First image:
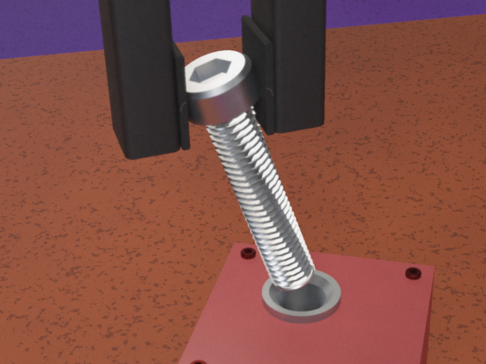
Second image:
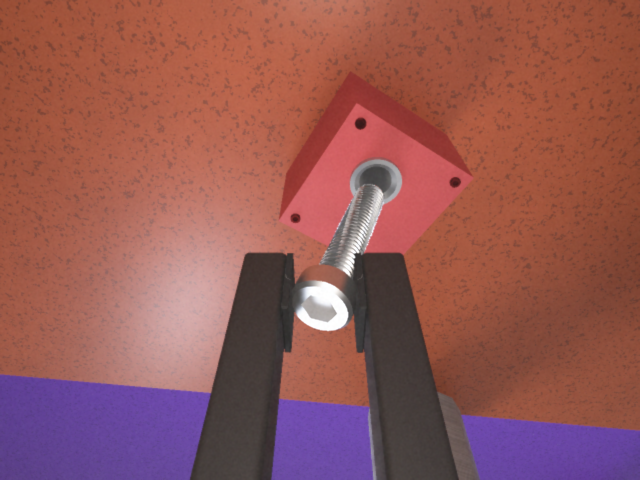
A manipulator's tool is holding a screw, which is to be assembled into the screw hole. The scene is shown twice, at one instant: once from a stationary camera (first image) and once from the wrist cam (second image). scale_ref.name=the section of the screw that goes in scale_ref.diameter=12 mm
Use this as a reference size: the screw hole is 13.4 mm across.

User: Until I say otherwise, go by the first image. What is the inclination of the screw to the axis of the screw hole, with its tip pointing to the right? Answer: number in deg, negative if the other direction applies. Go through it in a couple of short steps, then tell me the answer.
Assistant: Tip at (293, 275)
50 mm back along its center line: (232, 125)
If it were straight, that would be at (292, 105)
The difference has a component of 59.6 px to the left
At about 4.26 px/mm, that's 59.6 / 4.26 = 14.0 mm
Its tail end leans asin(14.0 / 50) = 16° that way, so its tip points to the right
So: 16

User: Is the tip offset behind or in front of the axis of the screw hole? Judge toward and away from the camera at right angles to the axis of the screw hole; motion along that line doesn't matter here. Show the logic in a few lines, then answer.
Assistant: The first image: tip at (293, 275), screw hole at (301, 291)
The second image: tip at (370, 196), screw hole at (375, 183)
Let g be the gap along the axis, d the offset away from the first image's camera, and s the offset to the right in the first image
s ≈ -2.0 mm
In the first image it looks 4.1 mm out along the axis: 0.8 g + 0.61 d = 4.1
In the second image it looks 4.6 mm out along the axis: 0.48 g - 0.72 d + 0.5 s = 4.6
Solving: g = 7.3 mm, d = -2.9 mm
So: in front

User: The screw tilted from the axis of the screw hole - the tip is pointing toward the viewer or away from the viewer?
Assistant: away
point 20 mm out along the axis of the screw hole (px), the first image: (301, 229)
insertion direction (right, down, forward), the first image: [0.03, 0.86, 0.52]
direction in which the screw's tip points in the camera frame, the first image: [0.32, 0.76, 0.57]
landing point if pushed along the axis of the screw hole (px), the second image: (368, 187)
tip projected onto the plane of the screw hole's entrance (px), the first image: (293, 297)
